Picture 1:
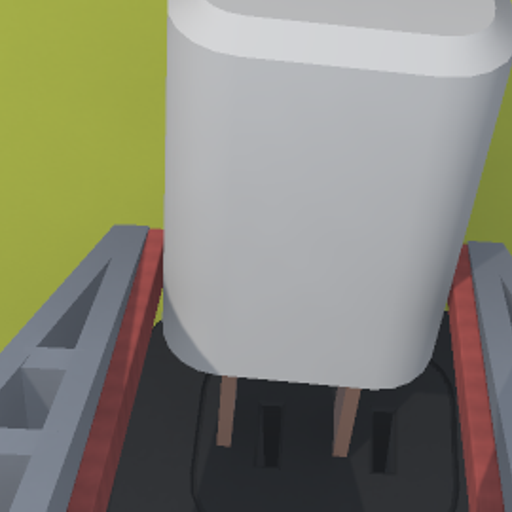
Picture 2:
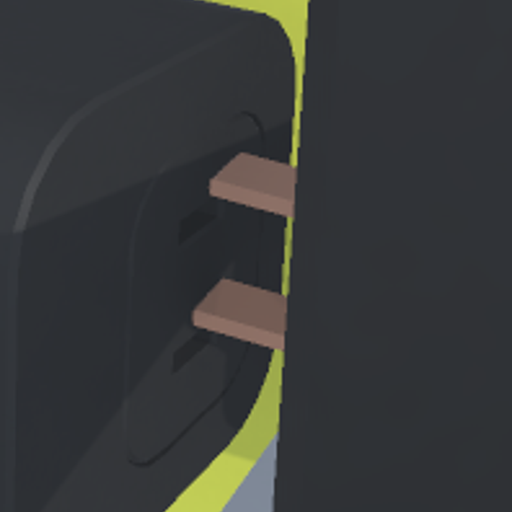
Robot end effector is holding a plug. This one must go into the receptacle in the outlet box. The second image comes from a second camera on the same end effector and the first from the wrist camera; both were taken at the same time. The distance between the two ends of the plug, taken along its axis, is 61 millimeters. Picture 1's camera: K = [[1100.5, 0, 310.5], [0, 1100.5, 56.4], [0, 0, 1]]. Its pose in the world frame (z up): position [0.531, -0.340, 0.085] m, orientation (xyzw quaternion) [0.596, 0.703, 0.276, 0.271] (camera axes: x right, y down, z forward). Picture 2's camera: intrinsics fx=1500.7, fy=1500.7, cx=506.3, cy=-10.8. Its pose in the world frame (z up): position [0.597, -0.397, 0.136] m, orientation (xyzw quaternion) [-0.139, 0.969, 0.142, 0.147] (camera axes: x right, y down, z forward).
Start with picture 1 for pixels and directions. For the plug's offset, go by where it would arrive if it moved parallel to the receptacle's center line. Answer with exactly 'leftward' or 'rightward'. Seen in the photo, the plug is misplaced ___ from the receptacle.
leftward

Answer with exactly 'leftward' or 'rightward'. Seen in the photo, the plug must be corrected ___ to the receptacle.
rightward

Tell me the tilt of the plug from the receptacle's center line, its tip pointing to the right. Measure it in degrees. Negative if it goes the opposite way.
-5

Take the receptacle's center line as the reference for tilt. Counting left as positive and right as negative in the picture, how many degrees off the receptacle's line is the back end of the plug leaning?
-5°

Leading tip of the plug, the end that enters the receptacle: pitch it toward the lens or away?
Away

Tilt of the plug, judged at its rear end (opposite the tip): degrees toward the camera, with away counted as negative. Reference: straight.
-6°

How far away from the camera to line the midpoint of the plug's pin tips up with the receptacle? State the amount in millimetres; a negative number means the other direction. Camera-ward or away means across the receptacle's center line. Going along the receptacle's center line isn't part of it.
-0.5

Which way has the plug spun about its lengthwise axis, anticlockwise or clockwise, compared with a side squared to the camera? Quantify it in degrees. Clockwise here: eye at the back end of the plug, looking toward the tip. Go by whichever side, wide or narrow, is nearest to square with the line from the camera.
Anticlockwise, 4°
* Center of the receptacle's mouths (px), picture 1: (326, 436)
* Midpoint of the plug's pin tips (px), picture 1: (283, 427)
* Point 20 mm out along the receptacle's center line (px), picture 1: (330, 344)
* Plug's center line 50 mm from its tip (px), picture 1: (331, 90)
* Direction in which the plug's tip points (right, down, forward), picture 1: [-0.10, 0.77, 0.63]
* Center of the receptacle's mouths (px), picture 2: (198, 285)
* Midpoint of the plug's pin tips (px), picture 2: (213, 237)
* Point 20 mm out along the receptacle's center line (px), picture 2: (406, 342)
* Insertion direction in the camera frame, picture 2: [-0.94, -0.19, 0.28]
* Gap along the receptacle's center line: 1.0 mm
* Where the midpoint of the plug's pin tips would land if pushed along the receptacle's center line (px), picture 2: (203, 234)
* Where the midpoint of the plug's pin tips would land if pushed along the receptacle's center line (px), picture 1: (283, 431)
